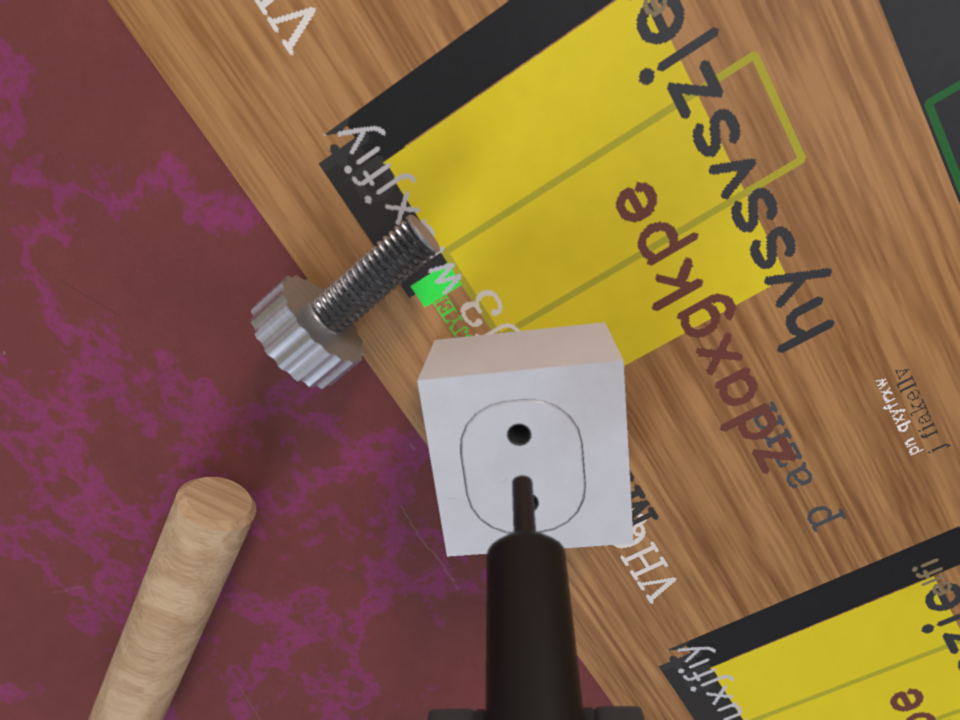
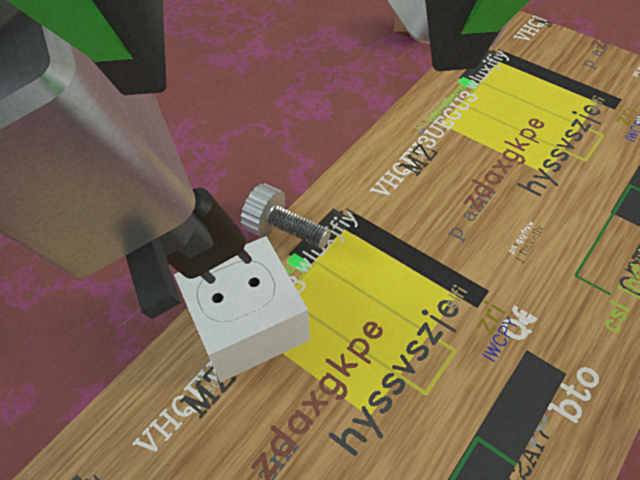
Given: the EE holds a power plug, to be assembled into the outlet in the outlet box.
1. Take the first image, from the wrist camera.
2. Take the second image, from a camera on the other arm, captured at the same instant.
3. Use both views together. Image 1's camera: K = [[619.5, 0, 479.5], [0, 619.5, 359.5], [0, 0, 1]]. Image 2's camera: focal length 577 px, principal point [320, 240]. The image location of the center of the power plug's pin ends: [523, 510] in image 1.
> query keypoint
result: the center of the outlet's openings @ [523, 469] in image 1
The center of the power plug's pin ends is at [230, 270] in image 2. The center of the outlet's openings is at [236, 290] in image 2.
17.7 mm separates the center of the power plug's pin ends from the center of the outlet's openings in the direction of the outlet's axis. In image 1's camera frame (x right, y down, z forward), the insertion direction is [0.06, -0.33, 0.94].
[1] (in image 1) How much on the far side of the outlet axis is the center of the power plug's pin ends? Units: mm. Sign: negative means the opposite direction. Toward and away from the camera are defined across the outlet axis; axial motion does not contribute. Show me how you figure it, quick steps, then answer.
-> Image 1: leading end at [523, 510], outlet at [523, 469]
Image 2: leading end at [230, 270], outlet at [236, 290]
Let g be the gap along the axis, d the offset away from image 1's camera, and s the offset to the right in image 1
s ≈ -0.1 mm
In image 1 it looks 8.9 mm out along the axis: 0.49 g + 0.87 d = 8.9
In image 2 it looks 9.4 mm out along the axis: 0.53 g - 0.07 d - 0.85 s = 9.4
Solving: g = 17.6 mm, d = 0.3 mm
So: 0.3
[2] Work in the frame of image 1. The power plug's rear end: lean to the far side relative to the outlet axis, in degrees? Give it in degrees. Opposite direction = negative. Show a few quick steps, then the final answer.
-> If it were straight, the power plug would be seen about 33° from end-on
It's seen about 50° from end-on
Its rear end leans 50 - 33 = 17° to the far side, so its leading end points to the near side
So: 17
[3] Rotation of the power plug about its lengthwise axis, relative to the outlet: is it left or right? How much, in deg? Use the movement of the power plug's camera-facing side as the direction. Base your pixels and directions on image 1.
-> Right, 4°
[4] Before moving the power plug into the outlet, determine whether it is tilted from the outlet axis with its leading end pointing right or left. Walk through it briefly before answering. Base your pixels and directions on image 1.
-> Leading end at [523, 510]
30 mm back along its center line: [530, 640]
If it were straight, that would be at [524, 606]
The difference has a component of 5.3 px right
At about 5.66 px/mm, that's 5.3 / 5.66 = 0.9 mm
Its rear end leans asin(0.9 / 30) = 2° that way, so its leading end points left
So: Left
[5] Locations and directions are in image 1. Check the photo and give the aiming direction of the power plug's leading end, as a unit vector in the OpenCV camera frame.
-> [0.02, -0.59, 0.81]
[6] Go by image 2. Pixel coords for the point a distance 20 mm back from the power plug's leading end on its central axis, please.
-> [211, 251]
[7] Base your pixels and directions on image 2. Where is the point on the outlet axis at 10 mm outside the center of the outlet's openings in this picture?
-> [233, 279]
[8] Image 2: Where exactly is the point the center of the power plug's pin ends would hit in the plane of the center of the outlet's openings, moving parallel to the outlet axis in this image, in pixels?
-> [235, 290]
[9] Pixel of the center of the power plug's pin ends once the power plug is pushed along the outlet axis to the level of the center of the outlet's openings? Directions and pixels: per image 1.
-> [522, 470]
